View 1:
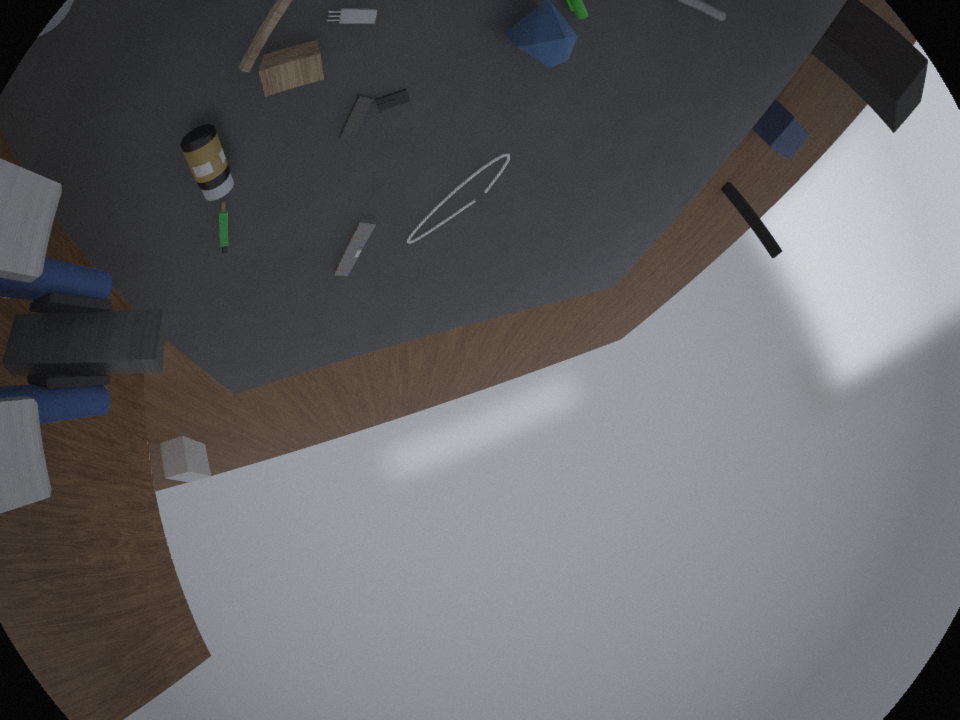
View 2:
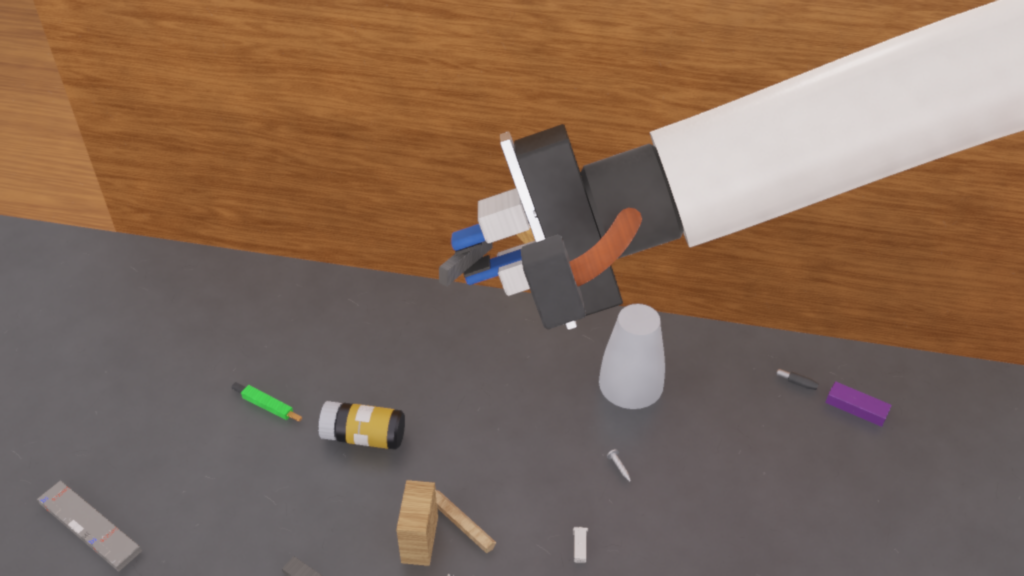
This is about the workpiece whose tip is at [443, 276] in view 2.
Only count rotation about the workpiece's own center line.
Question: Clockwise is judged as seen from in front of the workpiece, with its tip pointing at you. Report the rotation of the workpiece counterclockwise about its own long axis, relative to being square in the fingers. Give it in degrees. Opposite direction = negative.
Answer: -28
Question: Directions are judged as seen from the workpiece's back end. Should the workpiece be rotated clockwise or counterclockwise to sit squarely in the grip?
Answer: Clockwise
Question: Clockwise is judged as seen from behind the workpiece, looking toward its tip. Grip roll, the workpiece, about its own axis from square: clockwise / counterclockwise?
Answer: Counterclockwise
